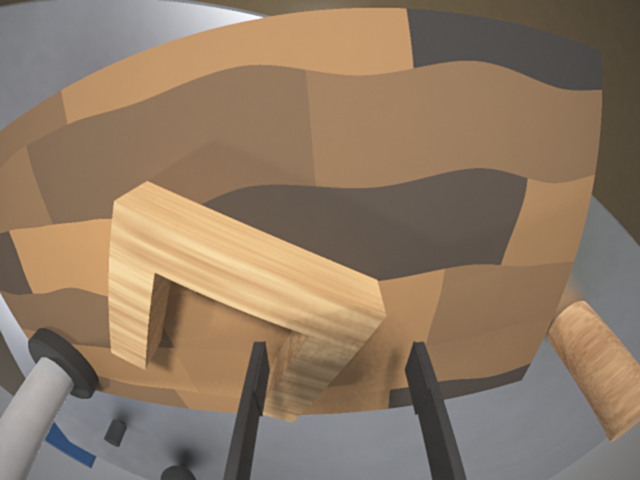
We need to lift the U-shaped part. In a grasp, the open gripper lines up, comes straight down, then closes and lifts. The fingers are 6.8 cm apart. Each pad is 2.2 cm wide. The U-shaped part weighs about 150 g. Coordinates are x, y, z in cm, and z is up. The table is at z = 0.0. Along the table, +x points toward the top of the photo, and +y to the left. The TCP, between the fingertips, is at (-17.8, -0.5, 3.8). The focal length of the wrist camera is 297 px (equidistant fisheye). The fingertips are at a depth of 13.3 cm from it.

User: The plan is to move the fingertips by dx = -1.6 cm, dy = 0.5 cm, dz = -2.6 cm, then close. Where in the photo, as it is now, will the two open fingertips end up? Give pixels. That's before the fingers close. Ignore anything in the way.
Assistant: (269, 339) and (386, 340)

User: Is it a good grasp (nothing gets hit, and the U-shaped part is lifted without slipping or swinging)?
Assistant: Yes.

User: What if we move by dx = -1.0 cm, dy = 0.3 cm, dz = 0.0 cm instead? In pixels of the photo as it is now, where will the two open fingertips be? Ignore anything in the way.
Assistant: (264, 368) and (399, 368)
